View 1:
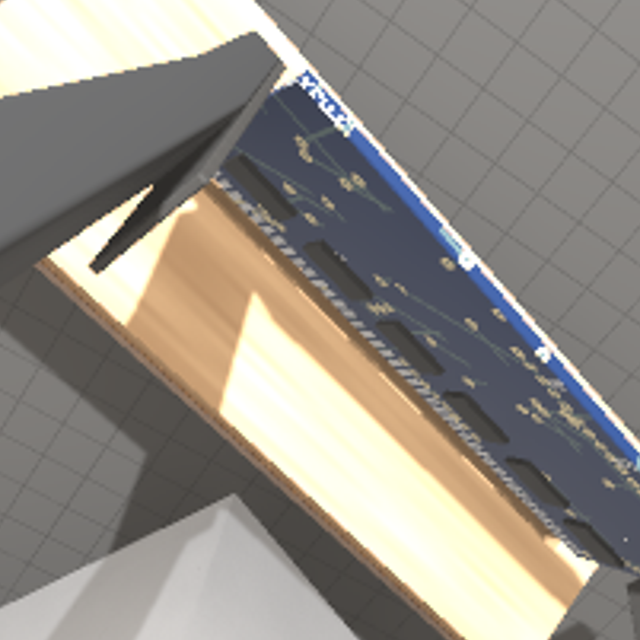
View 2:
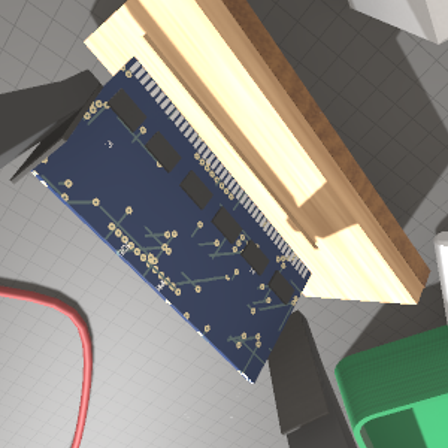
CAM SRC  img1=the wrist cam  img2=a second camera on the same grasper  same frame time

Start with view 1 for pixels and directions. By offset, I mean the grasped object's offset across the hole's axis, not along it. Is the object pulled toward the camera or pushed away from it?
pulled
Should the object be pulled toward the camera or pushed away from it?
pushed
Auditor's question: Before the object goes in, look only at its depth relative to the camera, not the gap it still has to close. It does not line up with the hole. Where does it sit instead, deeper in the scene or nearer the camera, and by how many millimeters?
Nearer the camera, 1.9 mm
